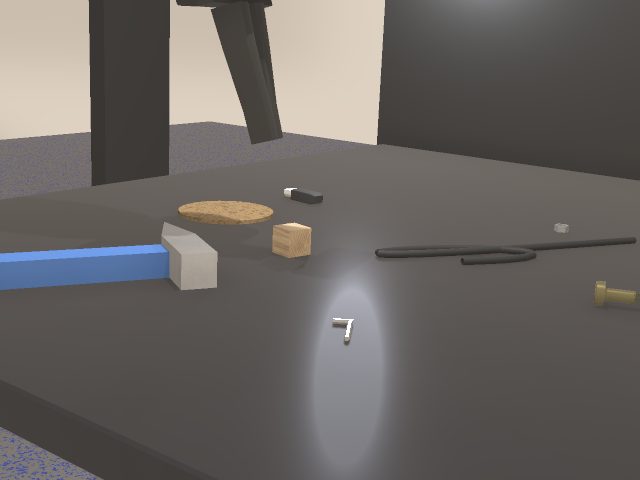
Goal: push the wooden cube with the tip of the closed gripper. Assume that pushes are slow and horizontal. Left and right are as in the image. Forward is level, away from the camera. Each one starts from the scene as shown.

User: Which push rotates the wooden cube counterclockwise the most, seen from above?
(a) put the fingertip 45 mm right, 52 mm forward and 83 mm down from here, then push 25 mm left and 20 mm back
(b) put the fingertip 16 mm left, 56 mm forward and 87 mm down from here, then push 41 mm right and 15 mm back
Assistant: (a)

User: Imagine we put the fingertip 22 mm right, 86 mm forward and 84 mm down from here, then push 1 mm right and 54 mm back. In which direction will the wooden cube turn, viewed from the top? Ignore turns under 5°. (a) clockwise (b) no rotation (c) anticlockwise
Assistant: a

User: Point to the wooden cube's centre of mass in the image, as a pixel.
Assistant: [291, 240]

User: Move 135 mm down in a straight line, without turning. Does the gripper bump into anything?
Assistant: Yes.

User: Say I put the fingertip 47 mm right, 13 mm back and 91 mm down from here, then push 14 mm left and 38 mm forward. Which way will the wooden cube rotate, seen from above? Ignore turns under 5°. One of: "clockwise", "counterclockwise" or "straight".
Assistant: counterclockwise

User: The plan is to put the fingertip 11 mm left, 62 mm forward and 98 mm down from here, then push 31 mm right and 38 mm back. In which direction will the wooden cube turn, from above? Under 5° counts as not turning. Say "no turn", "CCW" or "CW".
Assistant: CCW

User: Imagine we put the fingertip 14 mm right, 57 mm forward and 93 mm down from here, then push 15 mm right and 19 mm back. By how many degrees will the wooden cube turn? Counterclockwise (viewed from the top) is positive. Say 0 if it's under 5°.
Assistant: -53

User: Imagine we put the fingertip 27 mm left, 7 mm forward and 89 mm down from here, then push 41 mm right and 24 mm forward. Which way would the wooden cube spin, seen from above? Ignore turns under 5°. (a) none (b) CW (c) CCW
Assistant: b

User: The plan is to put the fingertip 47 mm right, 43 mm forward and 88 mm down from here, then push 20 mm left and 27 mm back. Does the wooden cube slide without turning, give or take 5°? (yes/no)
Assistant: no

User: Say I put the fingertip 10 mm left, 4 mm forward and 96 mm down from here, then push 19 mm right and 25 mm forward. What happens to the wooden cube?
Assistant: It slides, and turns clockwise by about 30° (seen from above).
